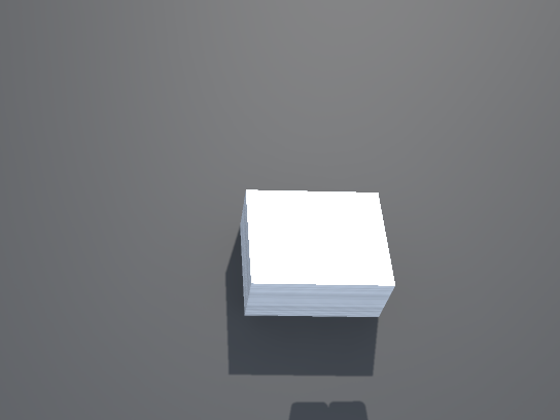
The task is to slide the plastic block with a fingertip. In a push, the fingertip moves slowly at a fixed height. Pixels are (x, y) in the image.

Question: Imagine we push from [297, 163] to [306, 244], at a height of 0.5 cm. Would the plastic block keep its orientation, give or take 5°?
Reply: Yes.
